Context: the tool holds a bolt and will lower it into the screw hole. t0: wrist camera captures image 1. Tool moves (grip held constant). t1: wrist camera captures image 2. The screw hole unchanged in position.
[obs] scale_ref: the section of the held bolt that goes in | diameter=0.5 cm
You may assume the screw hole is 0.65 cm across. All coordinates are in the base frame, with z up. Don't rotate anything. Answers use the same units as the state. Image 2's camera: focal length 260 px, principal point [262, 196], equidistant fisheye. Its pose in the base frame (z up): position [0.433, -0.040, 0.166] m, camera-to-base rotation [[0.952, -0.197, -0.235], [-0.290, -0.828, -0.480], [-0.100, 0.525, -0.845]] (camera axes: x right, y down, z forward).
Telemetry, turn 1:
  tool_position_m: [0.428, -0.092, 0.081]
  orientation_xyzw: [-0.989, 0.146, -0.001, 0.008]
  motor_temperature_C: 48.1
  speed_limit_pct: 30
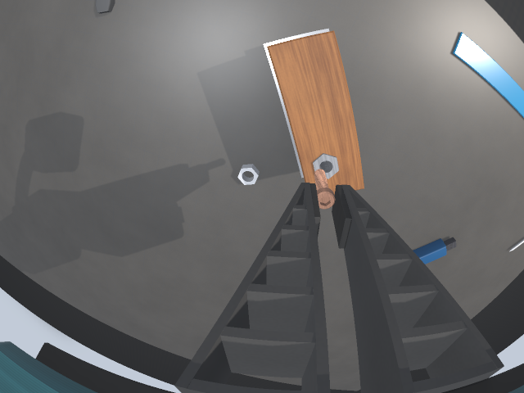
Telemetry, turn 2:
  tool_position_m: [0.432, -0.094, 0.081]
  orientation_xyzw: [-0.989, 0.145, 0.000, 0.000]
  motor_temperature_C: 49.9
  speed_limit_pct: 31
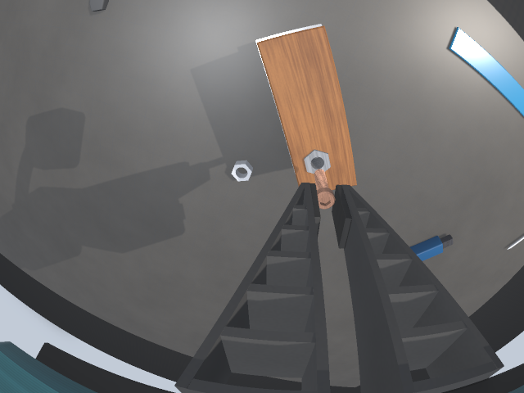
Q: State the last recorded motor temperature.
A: 49.9 C
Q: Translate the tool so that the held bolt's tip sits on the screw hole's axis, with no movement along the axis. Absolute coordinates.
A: [0.432, -0.094, 0.081]
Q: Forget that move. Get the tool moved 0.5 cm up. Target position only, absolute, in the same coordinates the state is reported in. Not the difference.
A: [0.432, -0.094, 0.086]
